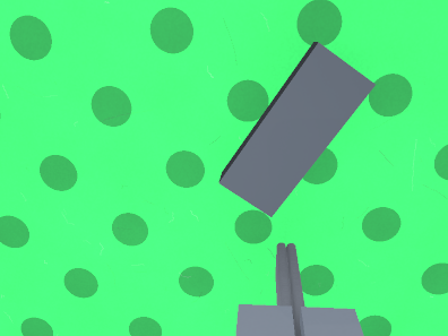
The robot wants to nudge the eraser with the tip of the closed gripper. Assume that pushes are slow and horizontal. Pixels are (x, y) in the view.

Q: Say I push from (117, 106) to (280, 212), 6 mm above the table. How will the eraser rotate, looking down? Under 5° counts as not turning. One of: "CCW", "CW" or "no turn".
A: CCW
